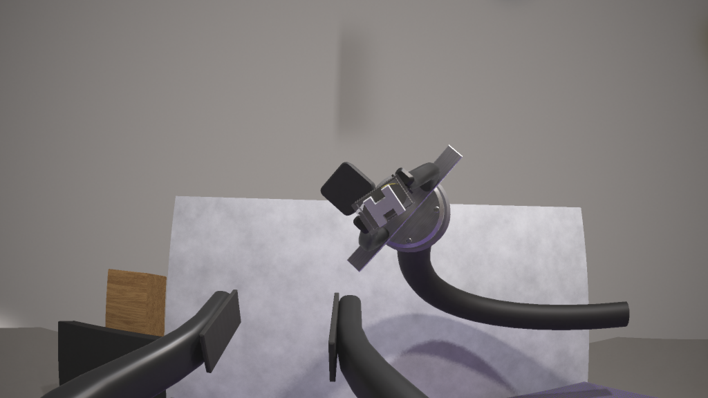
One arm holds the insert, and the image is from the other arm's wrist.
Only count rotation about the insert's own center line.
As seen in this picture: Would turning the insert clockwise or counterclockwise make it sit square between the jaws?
Counterclockwise
